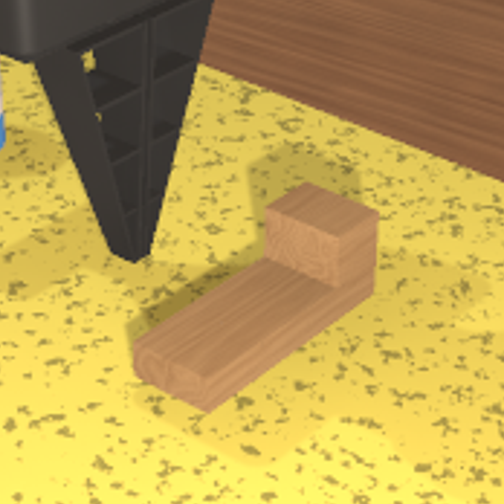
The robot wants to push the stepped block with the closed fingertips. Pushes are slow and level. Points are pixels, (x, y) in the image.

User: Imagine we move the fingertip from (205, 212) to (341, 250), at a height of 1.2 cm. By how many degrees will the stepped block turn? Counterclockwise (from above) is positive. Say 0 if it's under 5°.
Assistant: -26
